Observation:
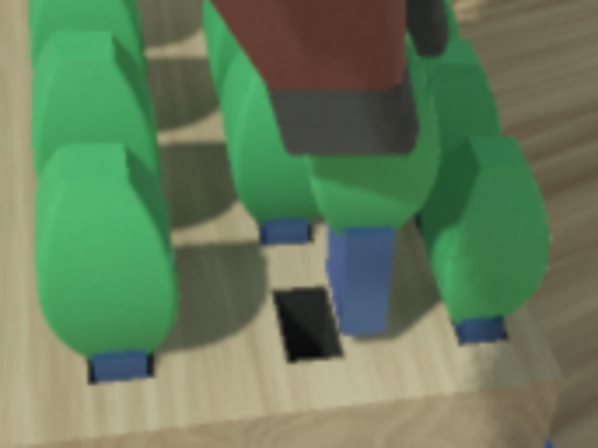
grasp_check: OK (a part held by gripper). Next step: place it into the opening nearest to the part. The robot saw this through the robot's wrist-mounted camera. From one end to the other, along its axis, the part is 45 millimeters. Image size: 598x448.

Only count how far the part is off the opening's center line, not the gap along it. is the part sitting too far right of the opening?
yes
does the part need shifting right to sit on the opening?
no
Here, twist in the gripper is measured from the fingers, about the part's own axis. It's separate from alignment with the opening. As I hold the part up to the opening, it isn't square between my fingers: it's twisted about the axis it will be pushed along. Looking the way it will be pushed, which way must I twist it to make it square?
Clockwise
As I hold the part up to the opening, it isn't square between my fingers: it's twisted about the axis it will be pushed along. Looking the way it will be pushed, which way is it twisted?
Counterclockwise
